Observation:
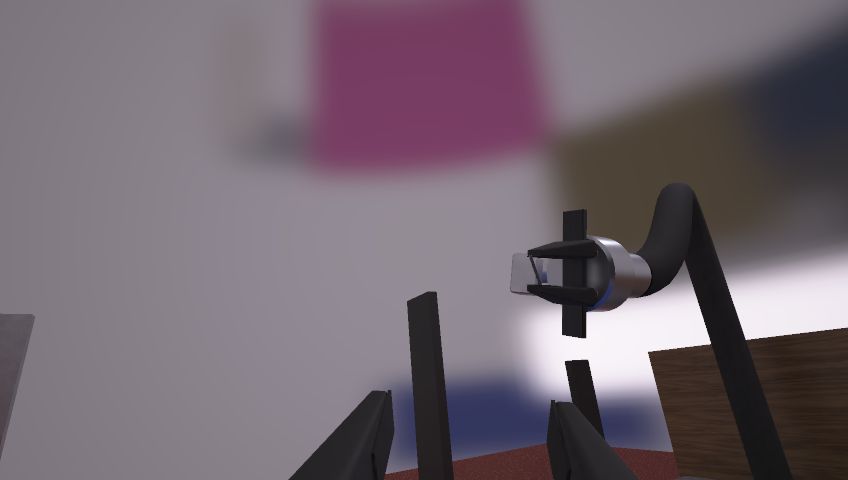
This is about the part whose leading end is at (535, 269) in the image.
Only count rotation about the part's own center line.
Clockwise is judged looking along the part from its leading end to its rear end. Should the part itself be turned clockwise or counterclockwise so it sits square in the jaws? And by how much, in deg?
19 degrees clockwise
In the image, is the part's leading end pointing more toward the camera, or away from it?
toward
